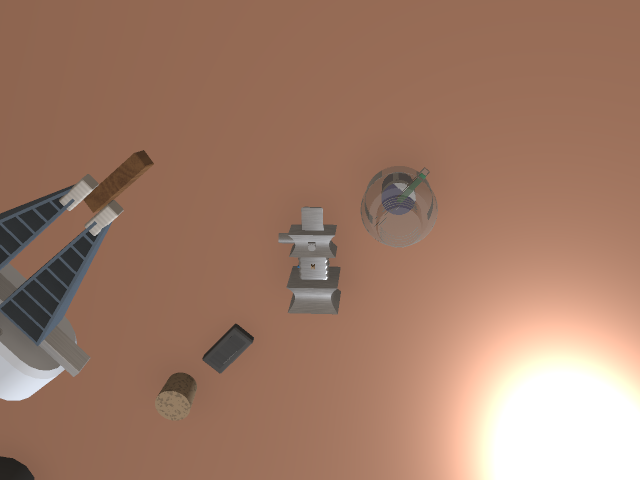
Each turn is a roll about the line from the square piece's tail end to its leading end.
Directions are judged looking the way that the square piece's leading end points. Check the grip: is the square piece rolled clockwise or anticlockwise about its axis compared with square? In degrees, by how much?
Anticlockwise, 12.6°
